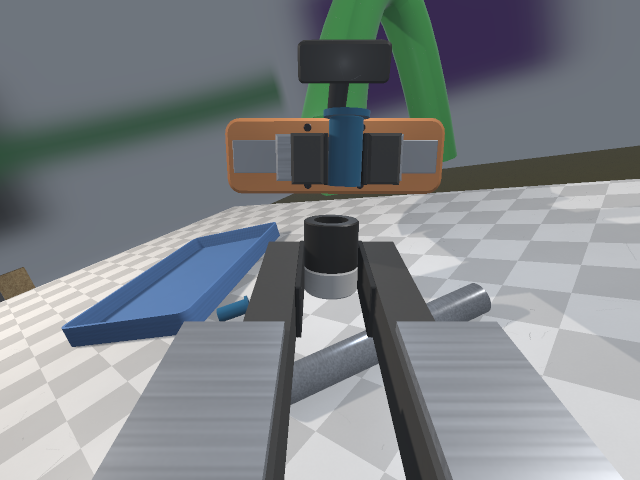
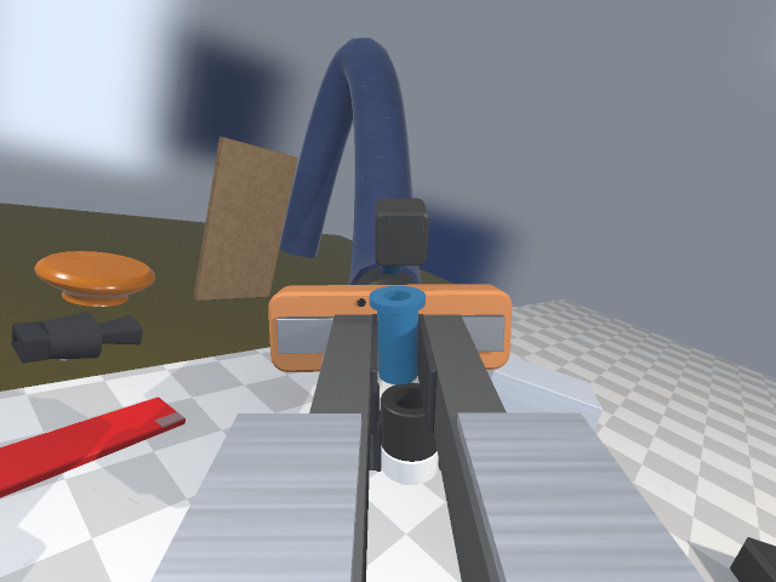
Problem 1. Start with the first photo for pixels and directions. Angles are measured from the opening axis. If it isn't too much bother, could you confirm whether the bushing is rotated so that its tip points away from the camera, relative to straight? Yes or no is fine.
No

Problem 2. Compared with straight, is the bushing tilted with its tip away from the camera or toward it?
It's tilted with its tip toward the camera.

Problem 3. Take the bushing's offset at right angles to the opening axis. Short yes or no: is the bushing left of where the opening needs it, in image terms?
No

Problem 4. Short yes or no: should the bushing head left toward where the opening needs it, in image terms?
Yes

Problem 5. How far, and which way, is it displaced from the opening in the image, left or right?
4 mm right

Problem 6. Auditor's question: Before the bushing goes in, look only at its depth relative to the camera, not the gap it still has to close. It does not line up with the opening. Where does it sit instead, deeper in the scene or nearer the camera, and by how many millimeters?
Deeper in the scene, 5 mm

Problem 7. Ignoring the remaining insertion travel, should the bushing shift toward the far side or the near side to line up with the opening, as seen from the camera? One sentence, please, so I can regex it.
It should shift toward the near side.
